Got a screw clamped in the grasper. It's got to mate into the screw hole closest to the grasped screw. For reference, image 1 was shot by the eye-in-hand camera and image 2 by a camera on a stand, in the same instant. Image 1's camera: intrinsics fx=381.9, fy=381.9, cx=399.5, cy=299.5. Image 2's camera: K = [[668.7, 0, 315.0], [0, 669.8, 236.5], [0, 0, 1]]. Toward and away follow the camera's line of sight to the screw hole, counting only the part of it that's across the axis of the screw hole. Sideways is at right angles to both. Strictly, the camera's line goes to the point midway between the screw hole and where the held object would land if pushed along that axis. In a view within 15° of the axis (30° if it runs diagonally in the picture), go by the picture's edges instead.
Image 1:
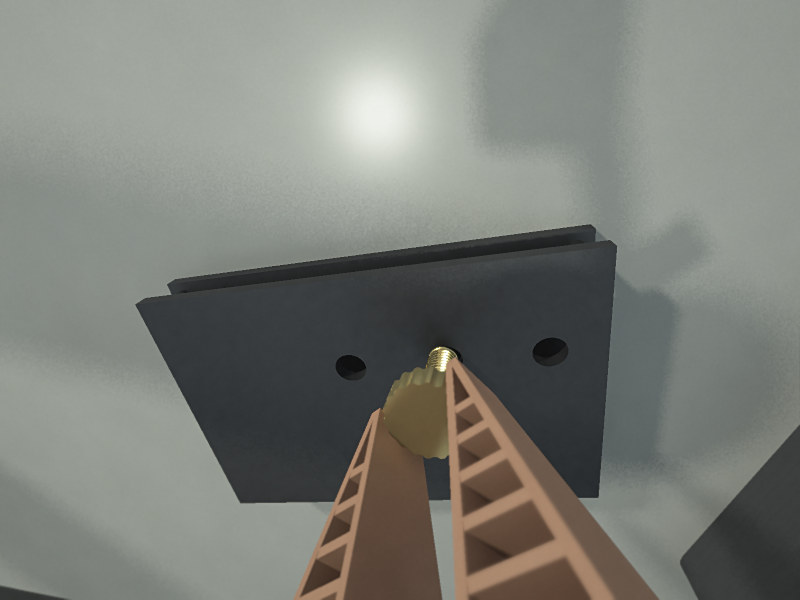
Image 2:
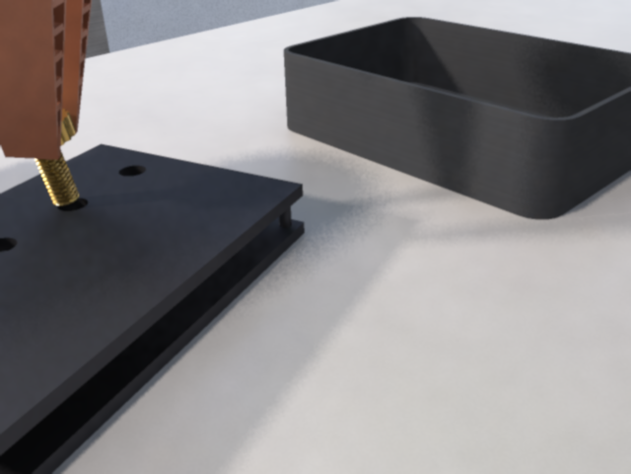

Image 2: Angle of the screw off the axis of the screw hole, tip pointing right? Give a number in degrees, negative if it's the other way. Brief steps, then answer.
Tip at (66, 199)
10 mm back along its center line: (56, 176)
If it were straight, that would be at (60, 175)
The difference has a component of 4.2 px left
At about 2.9 px/mm, that's 4.2 / 2.9 = 1.4 mm
Its tail end leans asin(1.4 / 10) = 8° that way, so its tip points right
Answer: 8

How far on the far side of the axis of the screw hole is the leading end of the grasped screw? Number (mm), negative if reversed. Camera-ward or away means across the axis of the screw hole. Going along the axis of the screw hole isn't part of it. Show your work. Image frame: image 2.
Image 2: tip at (66, 199), screw hole at (72, 204)
Image 1: tip at (443, 359), screw hole at (446, 360)
Let g be the gap along the axis, d the offset away from image 2's camera, and s the offset to the right in image 2
s ≈ -1.7 mm
In image 2 it looks 2.3 mm out along the axis: 0.91 g + 0.42 d = 2.3
In image 1 it looks -0.3 mm out along the axis: 0.58 g - 0.69 d + 0.44 s = -0.3
Solving: g = 2.0 mm, d = 1.1 mm
Answer: 1.1

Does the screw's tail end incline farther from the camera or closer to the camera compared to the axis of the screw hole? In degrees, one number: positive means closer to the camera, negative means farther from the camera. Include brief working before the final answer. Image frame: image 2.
If it were straight, the screw would be seen about 66° from end-on
It's seen about 66° from end-on
Its tail end leans 66 - 66 = 0°
Answer: 0
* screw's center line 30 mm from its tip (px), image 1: (428, 418)
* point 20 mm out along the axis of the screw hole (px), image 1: (446, 401)
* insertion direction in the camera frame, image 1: [0.11, -0.45, 0.89]
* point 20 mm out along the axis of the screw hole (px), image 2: (61, 154)
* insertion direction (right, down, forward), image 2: [0.03, 0.87, 0.50]
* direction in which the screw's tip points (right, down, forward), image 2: [0.16, 0.83, 0.54]
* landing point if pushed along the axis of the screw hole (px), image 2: (67, 204)
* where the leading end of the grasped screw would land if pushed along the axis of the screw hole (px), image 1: (443, 355)
